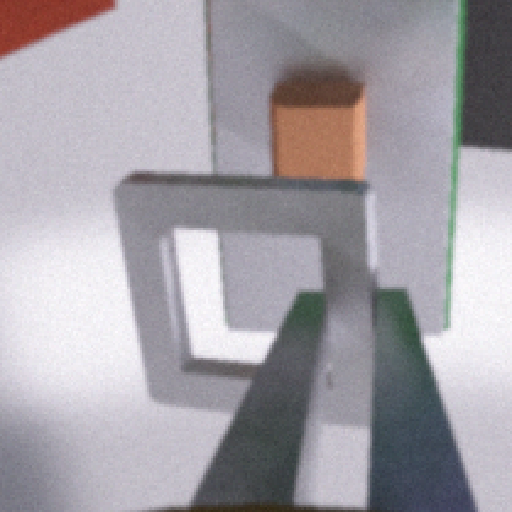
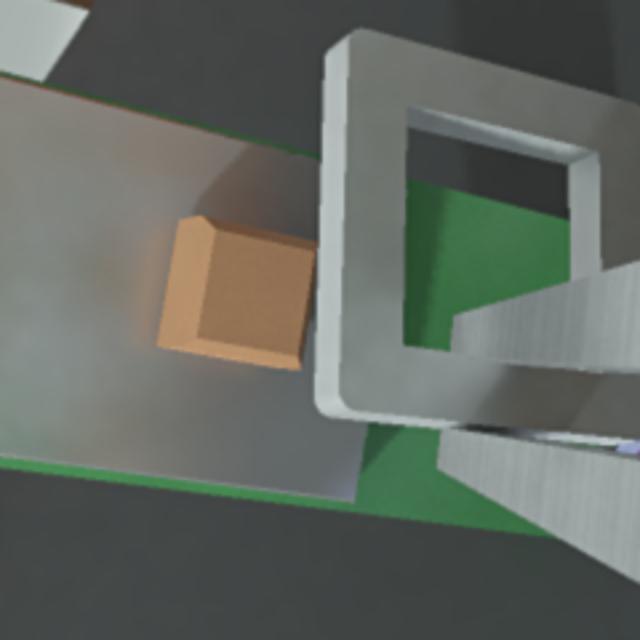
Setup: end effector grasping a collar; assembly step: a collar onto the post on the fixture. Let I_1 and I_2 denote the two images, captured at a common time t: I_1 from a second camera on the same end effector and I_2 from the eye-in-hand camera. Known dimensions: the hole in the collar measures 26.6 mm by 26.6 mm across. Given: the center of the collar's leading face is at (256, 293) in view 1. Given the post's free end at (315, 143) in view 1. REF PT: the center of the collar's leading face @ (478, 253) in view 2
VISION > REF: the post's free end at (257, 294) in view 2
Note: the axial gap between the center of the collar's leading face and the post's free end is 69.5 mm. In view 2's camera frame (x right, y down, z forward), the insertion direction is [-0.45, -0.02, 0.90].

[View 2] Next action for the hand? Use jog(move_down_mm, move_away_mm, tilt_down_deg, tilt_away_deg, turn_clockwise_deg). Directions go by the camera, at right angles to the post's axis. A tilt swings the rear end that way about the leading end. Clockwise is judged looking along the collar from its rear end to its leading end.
jog(3.7, -0.6, 10, -5, 3)
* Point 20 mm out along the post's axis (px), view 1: (307, 176)
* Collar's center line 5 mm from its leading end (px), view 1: (246, 308)
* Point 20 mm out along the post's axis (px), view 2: (305, 292)
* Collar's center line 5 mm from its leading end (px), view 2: (504, 243)
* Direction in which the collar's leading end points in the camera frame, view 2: [-0.50, 0.16, 0.85]
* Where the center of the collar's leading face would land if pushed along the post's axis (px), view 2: (258, 271)
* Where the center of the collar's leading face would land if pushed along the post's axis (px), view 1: (299, 145)
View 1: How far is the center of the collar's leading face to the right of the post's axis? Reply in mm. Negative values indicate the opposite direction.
-3.5
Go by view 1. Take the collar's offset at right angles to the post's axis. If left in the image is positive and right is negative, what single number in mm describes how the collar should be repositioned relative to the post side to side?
-3.5 mm
